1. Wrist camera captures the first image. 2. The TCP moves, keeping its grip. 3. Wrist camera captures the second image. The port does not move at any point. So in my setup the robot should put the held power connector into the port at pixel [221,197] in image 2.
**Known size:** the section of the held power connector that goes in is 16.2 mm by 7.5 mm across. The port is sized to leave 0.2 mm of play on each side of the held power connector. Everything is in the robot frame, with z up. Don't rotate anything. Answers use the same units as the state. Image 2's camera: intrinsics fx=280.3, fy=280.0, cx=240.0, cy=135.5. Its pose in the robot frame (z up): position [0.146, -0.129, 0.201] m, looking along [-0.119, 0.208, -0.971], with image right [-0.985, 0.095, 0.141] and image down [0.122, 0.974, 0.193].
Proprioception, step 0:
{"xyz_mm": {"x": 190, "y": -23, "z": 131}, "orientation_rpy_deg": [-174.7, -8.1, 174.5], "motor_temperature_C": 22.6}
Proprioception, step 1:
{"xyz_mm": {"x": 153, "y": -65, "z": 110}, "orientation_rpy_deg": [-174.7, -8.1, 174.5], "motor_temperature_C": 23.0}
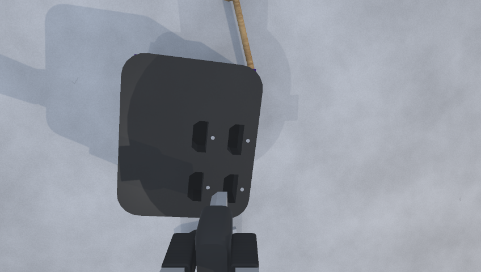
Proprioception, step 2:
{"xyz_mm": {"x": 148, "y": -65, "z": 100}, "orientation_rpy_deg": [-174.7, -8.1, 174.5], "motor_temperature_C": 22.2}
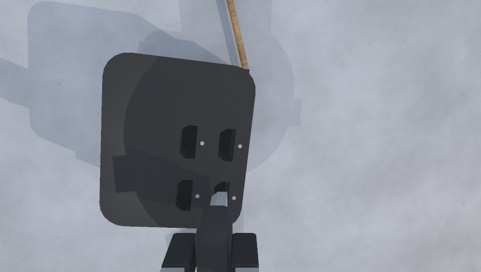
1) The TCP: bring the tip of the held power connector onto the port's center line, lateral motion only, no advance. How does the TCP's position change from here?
{"x": -1, "y": -1, "z": 0}

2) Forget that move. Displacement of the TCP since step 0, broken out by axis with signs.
{"x": -42, "y": -42, "z": -31}
